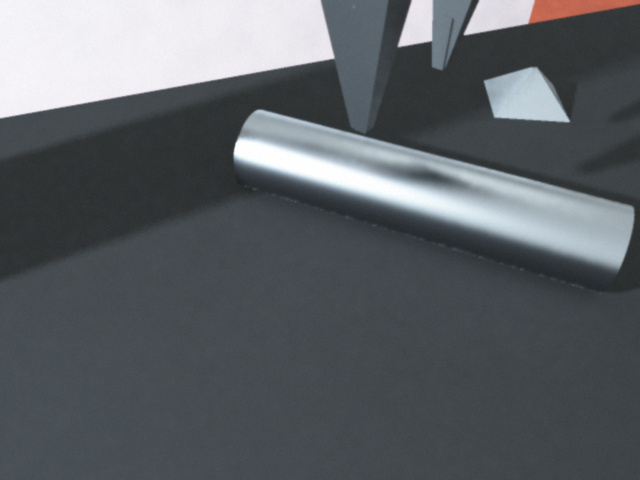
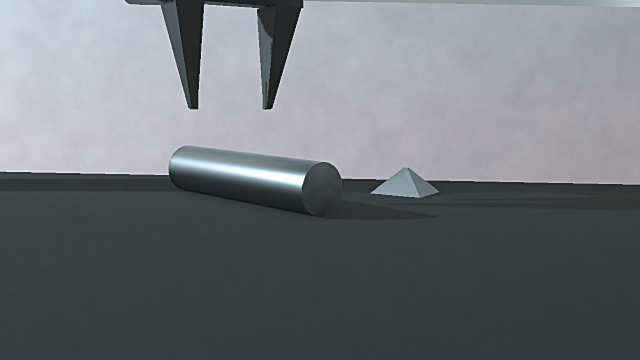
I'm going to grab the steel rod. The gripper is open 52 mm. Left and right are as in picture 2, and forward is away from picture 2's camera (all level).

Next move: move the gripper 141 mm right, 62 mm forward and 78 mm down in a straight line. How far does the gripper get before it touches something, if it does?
About 122 mm
